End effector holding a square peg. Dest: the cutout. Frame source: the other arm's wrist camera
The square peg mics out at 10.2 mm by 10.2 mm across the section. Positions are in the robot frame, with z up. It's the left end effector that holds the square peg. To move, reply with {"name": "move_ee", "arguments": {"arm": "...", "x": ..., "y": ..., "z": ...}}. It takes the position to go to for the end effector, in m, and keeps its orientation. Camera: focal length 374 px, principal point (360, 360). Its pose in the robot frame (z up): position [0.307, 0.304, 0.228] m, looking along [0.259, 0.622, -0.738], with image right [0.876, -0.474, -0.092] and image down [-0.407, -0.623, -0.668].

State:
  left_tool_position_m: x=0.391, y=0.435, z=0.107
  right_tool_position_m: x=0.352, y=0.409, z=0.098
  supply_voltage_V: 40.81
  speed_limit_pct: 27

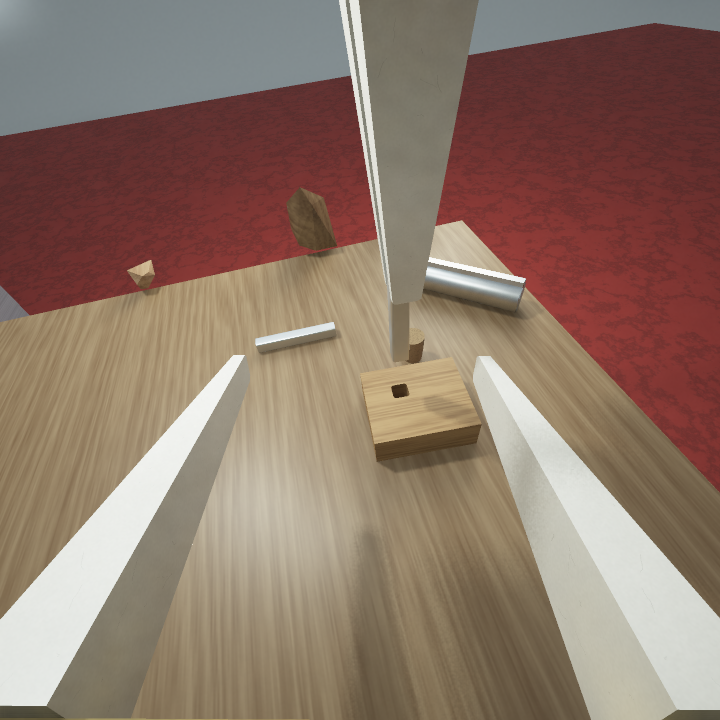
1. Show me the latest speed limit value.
27%
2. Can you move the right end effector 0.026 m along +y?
{"name": "move_ee", "arguments": {"arm": "right", "x": 0.352, "y": 0.435, "z": 0.098}}
